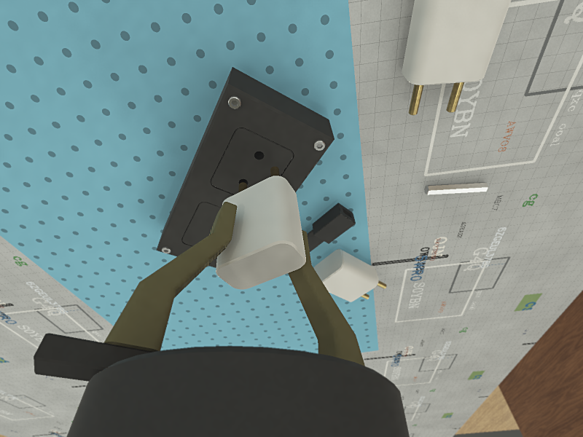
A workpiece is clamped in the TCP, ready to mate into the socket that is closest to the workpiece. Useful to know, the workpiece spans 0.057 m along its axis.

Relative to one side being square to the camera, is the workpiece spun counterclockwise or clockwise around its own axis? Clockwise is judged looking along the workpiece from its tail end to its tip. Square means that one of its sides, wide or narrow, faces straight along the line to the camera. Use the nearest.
Counterclockwise
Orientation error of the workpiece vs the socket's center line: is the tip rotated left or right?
Left
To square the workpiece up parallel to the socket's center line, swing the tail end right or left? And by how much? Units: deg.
3° left
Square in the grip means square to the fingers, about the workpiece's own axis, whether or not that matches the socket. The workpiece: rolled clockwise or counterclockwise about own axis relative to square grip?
Clockwise
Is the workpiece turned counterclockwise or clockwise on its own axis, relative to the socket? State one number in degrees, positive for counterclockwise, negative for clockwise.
-32
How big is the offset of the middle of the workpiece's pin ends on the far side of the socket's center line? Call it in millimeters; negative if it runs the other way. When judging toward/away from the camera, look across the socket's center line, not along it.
1.7
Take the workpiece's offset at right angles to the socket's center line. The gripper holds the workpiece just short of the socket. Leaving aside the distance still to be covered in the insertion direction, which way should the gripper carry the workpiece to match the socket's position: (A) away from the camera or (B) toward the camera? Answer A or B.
B
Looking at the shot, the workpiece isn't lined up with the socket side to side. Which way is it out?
Right
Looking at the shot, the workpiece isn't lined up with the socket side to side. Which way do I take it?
Left
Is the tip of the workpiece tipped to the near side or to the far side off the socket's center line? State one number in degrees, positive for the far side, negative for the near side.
-1
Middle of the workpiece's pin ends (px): (258, 177)
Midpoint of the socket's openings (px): (251, 169)
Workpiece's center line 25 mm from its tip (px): (259, 210)
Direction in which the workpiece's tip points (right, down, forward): [-0.08, -0.70, 0.71]
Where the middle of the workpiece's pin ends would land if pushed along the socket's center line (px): (258, 172)
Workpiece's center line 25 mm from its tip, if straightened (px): (257, 209)
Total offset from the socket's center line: 4.5 mm
